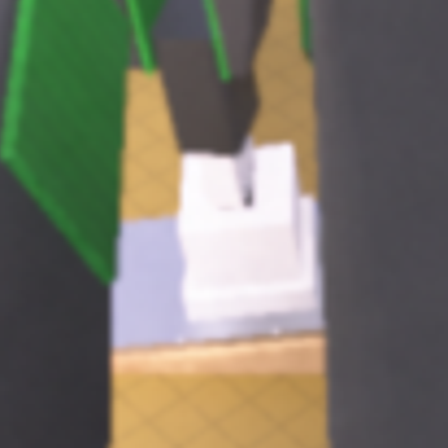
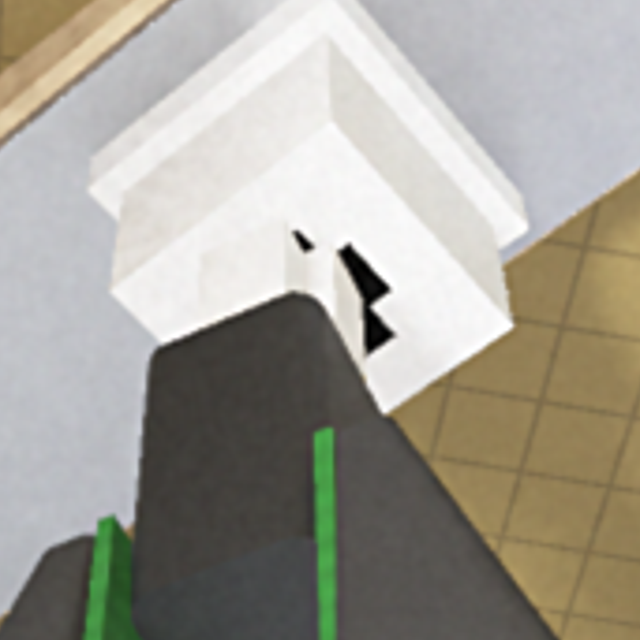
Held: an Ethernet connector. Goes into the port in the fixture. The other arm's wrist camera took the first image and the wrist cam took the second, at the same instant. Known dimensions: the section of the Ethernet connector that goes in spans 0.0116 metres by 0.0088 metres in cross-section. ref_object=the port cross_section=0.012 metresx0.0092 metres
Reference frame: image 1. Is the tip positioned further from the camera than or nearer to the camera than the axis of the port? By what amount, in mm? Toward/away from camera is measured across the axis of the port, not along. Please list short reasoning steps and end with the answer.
Image 1: tip at (233, 188), port at (236, 188)
Image 2: tip at (277, 297), port at (312, 308)
Let g be the gap along the axis, d the offset away from image 1's camera, and s the offset to the right in image 1
s ≈ -0.6 mm
In image 1 it looks 0.1 mm out along the axis: 0.75 g + 0.67 d = 0.1
In image 2 it looks -2.5 mm across the axis (right is positive): 0.74 d - 0.68 s = -2.5
Solving: g = 3.6 mm, d = -3.9 mm
Answer: nearer, 3.9 mm
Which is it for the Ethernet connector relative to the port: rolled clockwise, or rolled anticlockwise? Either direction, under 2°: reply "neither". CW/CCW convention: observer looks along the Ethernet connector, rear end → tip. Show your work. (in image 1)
Across its tip, its midline runs from (211, 187) to (255, 190)
Matched to the port, that would run from (210, 191) to (256, 186)
So it's rolled about 14° clockwise
Answer: clockwise
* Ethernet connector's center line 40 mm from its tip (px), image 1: (196, 19)
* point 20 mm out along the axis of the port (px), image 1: (219, 108)
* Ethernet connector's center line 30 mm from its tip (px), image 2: (278, 543)
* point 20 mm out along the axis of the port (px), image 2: (317, 458)
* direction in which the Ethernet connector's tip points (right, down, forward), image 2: [0.00, -0.62, 0.78]
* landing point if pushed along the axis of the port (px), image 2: (276, 272)
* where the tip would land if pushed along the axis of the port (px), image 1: (236, 202)
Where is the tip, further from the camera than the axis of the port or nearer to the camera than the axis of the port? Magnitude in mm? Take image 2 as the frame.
nearer, 3.1 mm
